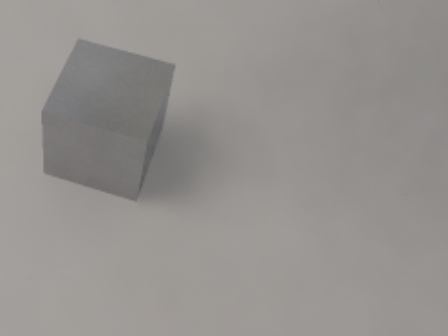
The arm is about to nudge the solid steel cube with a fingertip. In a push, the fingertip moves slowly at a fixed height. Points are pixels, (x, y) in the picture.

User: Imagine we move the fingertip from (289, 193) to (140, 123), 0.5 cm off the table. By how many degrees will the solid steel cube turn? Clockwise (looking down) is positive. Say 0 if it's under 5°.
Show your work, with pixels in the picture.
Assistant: In the picture, it goes mostly left.
The center of mass is at (107, 120). Projected to the push's height, it's at (105, 141).
The push's line passes above the center of mass.
Pushing left, above the center of mass, turns it counterclockwise.
Answer: -19
